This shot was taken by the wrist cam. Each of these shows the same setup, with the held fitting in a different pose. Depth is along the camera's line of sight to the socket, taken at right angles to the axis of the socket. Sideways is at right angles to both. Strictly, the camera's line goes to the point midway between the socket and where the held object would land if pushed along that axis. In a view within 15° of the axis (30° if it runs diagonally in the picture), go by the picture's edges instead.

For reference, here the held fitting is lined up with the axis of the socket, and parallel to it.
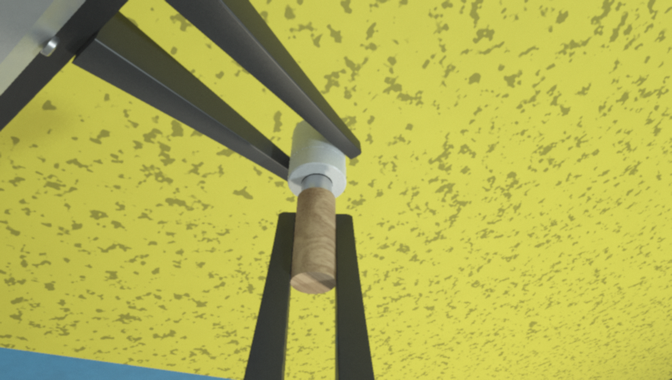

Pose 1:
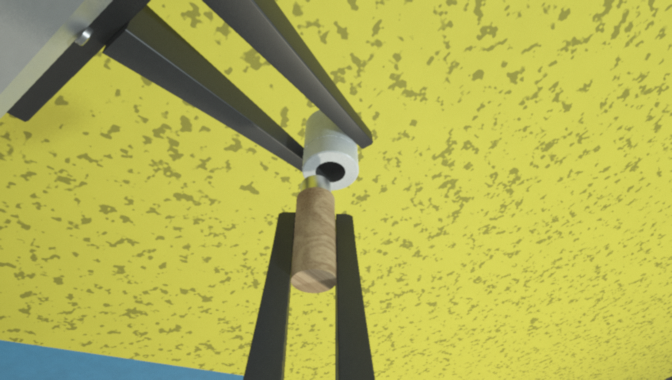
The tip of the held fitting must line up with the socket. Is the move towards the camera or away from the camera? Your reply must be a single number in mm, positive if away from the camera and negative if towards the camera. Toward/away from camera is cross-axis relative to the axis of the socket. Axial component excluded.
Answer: 0.2
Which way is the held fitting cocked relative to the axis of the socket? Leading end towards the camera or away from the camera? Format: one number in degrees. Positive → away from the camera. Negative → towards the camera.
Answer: 2.1
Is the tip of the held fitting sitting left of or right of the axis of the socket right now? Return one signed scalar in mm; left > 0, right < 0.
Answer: 4.8

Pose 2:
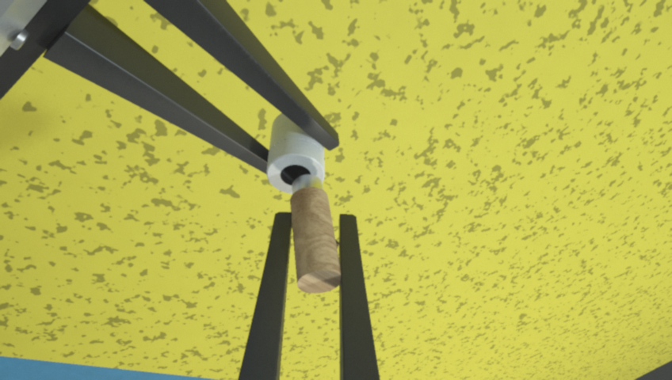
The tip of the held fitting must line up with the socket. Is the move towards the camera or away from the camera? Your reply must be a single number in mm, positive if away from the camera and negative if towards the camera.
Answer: -0.5
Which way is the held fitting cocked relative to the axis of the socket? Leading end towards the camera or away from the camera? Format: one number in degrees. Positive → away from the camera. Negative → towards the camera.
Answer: 0.6
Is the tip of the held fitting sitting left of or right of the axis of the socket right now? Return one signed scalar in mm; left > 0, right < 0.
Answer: -3.9

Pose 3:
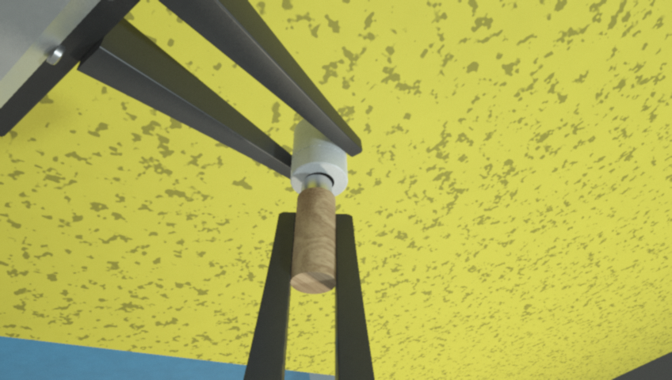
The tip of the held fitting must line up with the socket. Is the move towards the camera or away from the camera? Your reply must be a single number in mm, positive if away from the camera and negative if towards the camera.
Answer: 1.4
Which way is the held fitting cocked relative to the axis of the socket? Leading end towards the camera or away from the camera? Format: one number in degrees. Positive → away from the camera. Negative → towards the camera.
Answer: 2.3
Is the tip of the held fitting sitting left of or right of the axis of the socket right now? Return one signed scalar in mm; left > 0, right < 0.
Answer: 0.7

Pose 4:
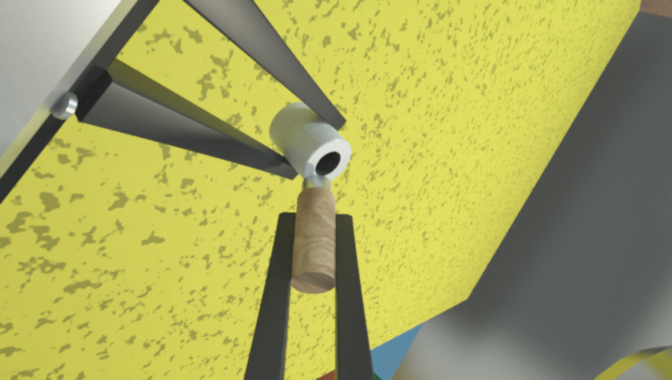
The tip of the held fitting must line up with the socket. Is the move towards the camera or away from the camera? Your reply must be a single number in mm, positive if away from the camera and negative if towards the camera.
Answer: -0.2
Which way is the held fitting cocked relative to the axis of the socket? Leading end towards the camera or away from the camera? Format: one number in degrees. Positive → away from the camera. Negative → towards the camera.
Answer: 17.8
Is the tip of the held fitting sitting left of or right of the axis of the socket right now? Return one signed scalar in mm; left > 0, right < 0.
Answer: 7.4

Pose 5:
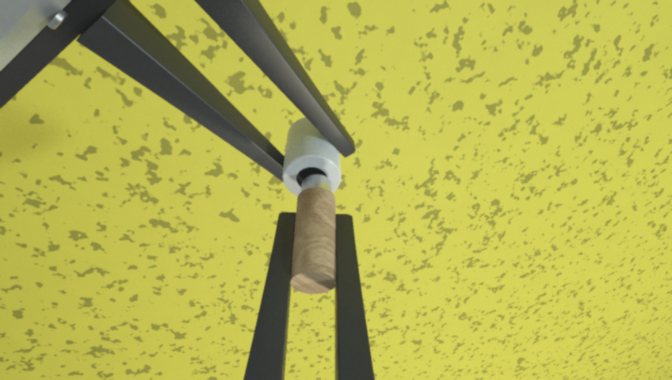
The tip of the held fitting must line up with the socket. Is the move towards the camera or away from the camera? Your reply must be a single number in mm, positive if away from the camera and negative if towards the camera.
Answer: -0.7
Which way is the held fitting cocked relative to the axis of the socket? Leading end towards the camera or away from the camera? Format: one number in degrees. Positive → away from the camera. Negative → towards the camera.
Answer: -6.1
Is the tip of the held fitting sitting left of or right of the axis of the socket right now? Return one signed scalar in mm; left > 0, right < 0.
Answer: -1.7
